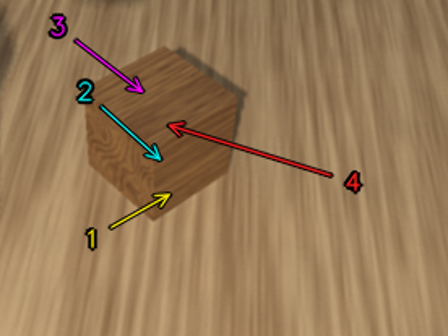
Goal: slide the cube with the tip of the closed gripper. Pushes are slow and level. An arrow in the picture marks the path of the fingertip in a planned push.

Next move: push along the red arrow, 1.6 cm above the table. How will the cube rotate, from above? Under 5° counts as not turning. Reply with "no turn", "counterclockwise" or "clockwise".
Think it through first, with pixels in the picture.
The push goes from (330, 175) to (169, 125).
In the picture, it goes mostly left.
The center of mass is at (159, 132). Projected to the push's height, it's at (158, 143).
The push's line passes above the center of mass.
Pushing left, above the center of mass, turns it counterclockwise.
Answer: counterclockwise
